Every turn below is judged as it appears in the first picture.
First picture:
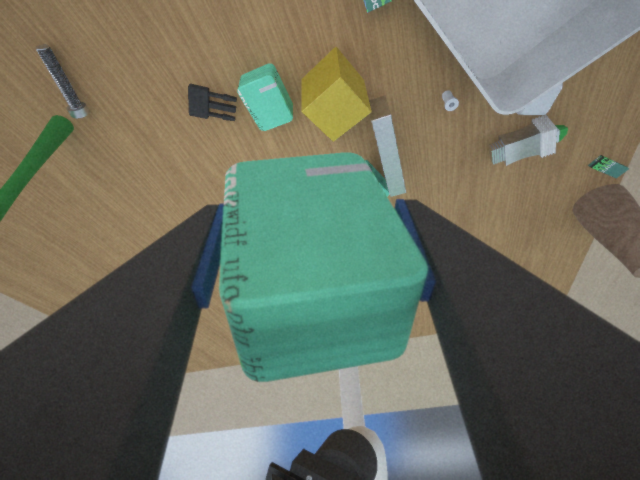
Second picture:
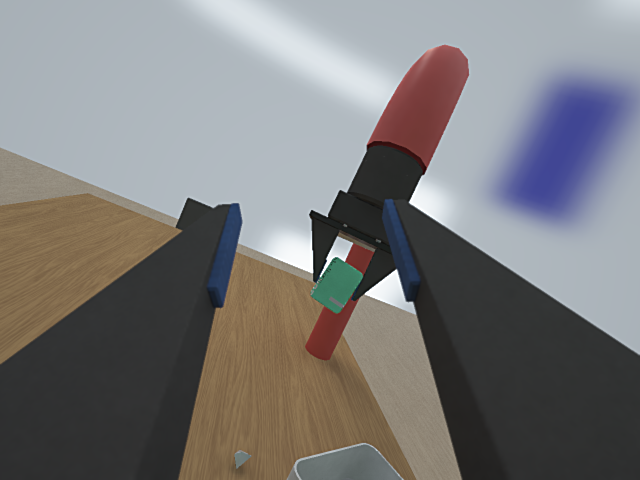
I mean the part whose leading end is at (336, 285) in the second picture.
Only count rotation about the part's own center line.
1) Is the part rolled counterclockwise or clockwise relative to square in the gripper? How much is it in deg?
8° counterclockwise

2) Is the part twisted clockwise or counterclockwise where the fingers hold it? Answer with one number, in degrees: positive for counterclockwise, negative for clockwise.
8
